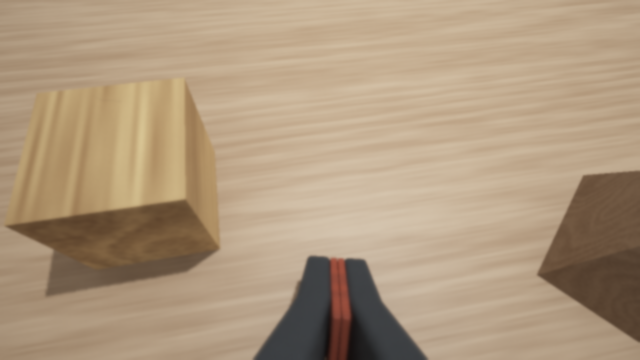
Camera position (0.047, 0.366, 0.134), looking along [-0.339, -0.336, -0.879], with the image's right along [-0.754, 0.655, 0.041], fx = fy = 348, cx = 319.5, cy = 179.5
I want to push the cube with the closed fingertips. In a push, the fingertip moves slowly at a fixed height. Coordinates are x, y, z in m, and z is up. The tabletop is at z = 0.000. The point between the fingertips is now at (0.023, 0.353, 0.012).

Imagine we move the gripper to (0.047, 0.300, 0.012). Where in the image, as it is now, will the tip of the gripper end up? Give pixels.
(192, 217)

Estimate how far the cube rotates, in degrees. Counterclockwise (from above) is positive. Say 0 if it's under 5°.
-8

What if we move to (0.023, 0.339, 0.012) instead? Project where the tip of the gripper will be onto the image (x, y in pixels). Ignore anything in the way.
(307, 253)

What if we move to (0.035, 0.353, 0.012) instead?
(308, 308)
